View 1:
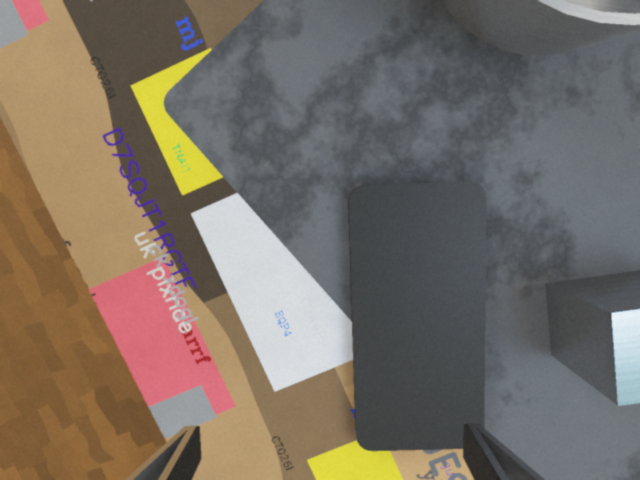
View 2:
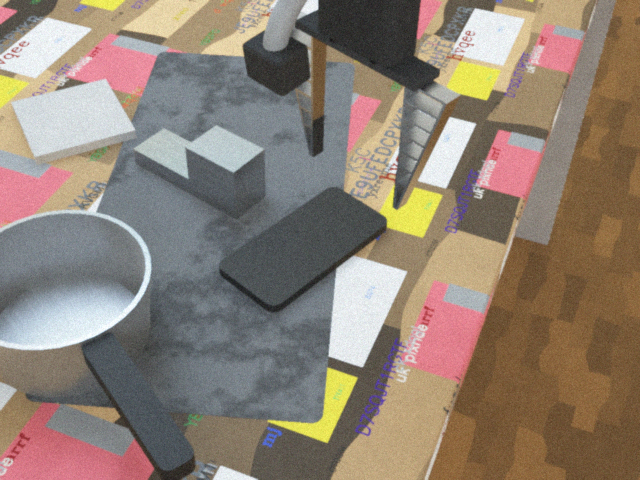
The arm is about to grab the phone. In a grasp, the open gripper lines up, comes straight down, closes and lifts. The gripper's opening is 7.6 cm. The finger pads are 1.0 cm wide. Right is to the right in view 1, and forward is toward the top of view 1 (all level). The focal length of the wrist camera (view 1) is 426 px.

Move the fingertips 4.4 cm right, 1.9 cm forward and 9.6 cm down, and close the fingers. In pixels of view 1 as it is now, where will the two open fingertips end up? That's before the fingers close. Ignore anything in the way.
(342, 295) and (492, 293)

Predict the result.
It's held firmly, and lifts cleanly.
